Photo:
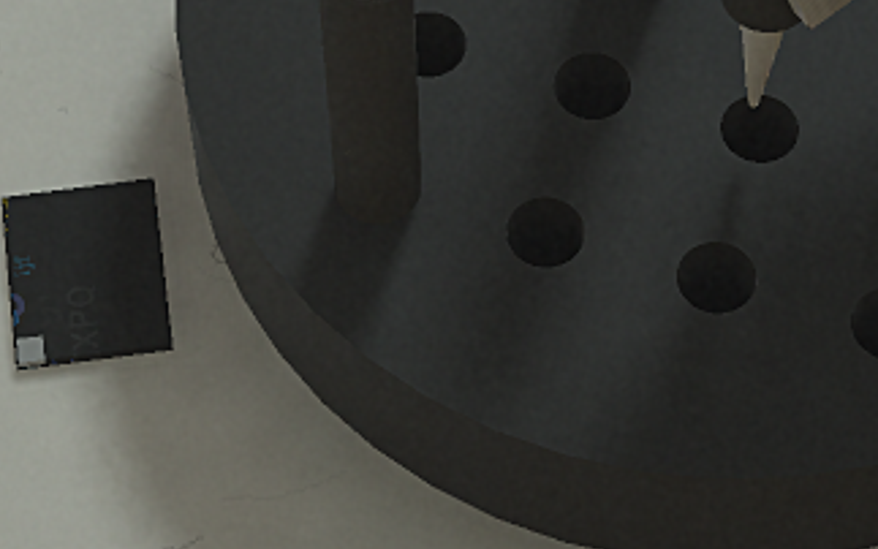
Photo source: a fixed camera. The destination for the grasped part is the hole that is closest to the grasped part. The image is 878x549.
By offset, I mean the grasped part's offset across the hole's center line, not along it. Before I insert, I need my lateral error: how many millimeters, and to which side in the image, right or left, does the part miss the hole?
2 mm, left
